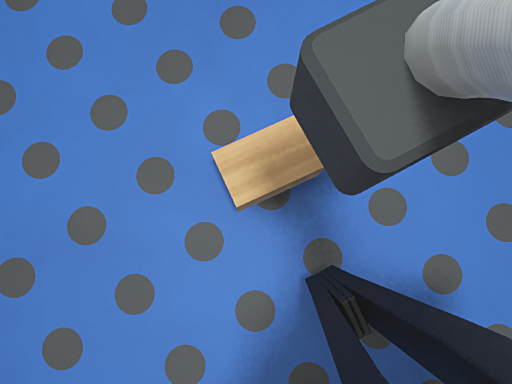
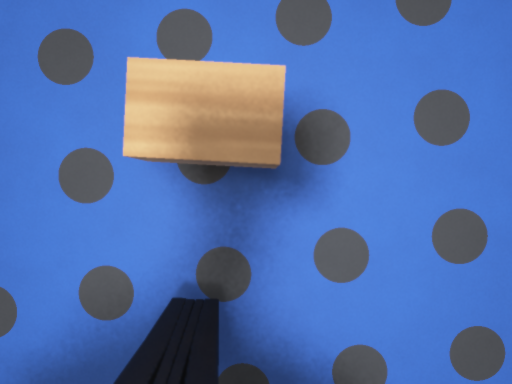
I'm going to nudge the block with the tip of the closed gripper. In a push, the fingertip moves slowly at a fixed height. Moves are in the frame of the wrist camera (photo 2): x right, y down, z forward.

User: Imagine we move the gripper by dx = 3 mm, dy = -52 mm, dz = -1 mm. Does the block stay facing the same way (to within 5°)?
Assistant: Yes

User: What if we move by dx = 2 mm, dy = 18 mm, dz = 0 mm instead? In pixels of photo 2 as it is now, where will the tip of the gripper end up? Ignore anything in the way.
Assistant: [201, 379]

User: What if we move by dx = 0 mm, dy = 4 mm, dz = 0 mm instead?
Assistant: [195, 333]

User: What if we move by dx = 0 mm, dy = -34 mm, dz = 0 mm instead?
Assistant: [195, 205]
